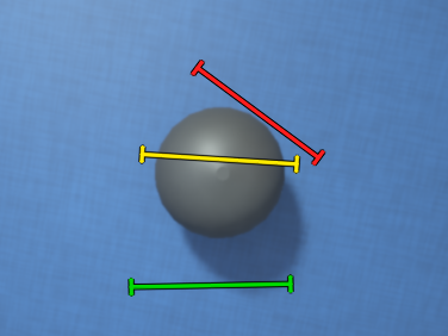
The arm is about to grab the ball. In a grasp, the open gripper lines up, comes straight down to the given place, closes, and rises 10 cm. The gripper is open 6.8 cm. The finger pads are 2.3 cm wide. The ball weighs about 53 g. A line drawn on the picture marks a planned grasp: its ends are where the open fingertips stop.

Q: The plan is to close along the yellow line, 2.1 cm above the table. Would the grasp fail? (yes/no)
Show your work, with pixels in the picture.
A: Open fingertips: [142, 154] and [296, 164]
Way in: clear.
The fingers overlap it by 3.4 cm from their tips.
Width at the pads: 5.4 cm
Once gripped, the pads press on it head-on.
Weight: about 53 g
Center of mass: [219, 173], 0.7 cm horizontally from the middle of where it's gripped
The pads can hold that.
Answer: no
